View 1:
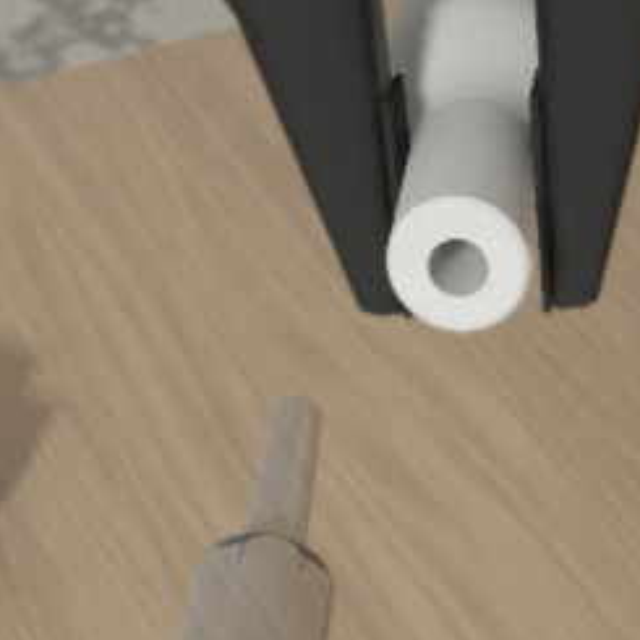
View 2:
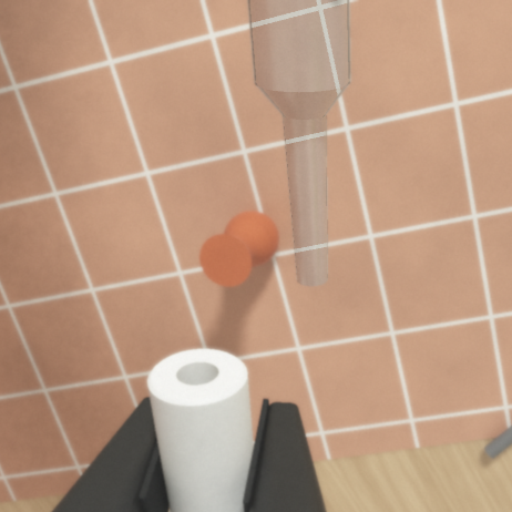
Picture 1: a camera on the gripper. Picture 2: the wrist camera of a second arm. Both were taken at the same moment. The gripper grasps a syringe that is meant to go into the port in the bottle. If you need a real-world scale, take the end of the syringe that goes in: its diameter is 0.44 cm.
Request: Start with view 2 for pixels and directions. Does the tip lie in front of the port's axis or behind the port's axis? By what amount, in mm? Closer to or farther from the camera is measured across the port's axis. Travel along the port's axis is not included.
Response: 4.8 mm behind

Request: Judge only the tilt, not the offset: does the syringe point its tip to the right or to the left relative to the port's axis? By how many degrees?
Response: 1° right

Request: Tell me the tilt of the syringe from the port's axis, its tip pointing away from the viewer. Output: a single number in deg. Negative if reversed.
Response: -2

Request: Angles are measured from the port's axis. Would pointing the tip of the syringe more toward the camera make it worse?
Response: Yes
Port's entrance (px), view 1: (458, 268)
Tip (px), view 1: (298, 416)
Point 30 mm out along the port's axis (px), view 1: (421, 491)
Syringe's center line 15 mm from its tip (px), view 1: (275, 537)
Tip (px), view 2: (312, 279)
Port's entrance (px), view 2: (197, 373)
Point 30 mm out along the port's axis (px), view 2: (160, 86)
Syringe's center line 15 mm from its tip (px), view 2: (305, 141)
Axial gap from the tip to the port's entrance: 8.3 mm
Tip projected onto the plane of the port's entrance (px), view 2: (313, 343)
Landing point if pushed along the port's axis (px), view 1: (313, 360)
